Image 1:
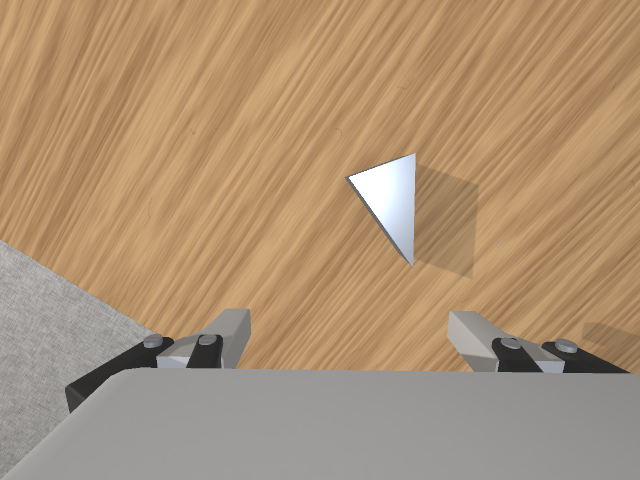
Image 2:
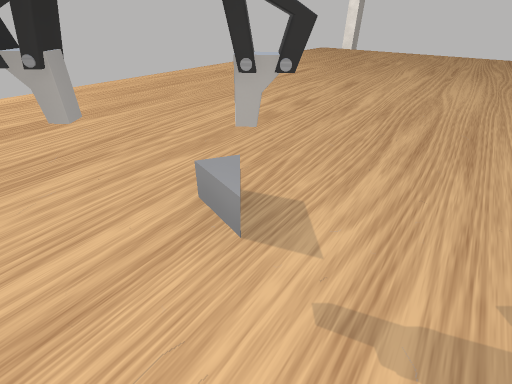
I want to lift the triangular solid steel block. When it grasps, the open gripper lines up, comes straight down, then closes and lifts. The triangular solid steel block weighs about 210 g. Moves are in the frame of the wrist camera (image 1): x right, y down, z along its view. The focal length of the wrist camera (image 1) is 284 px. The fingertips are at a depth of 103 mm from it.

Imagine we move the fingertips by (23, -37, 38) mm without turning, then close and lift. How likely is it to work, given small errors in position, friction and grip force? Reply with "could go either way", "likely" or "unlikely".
could go either way
